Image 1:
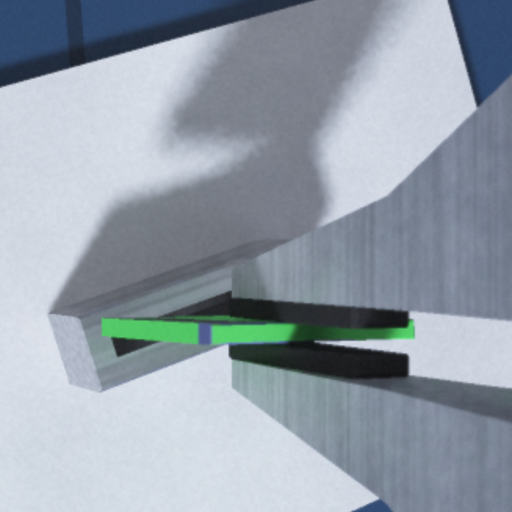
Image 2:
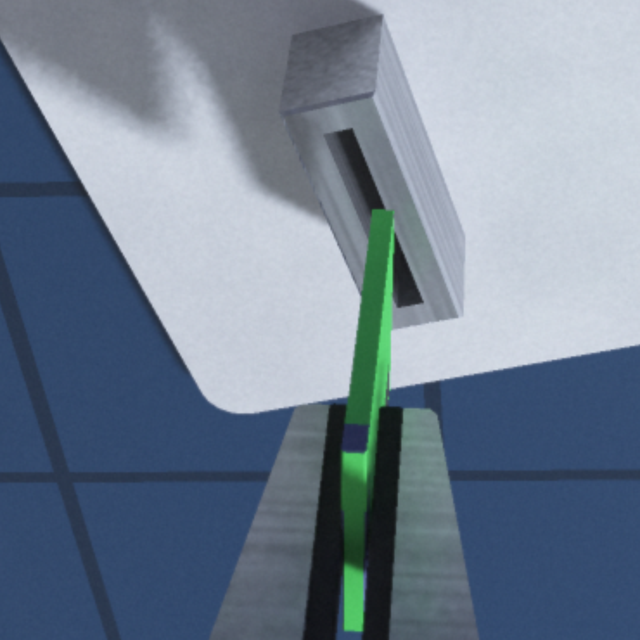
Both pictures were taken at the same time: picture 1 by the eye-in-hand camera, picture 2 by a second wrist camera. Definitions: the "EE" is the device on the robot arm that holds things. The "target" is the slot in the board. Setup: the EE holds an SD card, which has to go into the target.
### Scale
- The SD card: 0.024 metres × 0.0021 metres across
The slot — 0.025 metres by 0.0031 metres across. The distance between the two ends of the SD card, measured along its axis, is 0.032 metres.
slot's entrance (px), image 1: (201, 313)
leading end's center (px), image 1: (193, 324)
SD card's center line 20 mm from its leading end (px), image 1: (265, 328)
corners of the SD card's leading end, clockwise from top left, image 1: (101, 318), (280, 314), (280, 331), (101, 335)
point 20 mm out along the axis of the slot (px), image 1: (263, 319)
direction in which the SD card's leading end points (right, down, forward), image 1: [-0.46, 0.02, 0.89]
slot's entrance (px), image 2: (375, 222)
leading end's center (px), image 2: (381, 300)
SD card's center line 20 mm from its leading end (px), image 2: (365, 444)
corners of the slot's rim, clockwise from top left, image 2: (323, 134), (352, 127), (424, 303), (397, 308)
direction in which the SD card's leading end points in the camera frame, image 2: [0.05, -0.62, 0.78]
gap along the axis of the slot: 7.5 mm
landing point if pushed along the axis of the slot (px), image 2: (385, 251)
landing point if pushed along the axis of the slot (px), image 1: (172, 322)

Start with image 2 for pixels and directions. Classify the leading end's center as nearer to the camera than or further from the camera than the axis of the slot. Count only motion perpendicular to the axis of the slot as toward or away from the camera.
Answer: further

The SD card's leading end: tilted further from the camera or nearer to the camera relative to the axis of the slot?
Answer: further

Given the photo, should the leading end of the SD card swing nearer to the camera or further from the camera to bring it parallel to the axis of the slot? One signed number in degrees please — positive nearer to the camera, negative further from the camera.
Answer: 2

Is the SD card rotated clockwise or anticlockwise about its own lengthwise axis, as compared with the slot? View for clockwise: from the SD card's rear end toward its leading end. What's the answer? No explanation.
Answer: clockwise

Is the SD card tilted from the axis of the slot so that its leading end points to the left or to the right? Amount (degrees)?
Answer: right, 1°

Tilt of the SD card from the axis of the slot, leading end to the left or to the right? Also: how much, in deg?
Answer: right, 1°

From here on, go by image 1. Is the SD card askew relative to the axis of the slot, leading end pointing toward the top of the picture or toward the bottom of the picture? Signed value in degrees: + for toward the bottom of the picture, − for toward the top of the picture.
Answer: 1

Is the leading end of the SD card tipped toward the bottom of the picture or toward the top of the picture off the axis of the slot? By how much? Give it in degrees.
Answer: down, 1°
